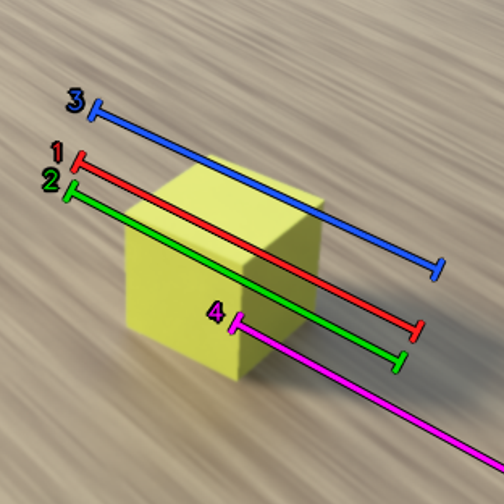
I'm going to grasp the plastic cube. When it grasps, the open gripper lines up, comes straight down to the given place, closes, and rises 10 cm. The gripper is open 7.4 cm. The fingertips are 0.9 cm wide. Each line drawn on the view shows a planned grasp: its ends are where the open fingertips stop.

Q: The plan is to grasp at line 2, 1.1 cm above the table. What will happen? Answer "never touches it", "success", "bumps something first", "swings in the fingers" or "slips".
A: success
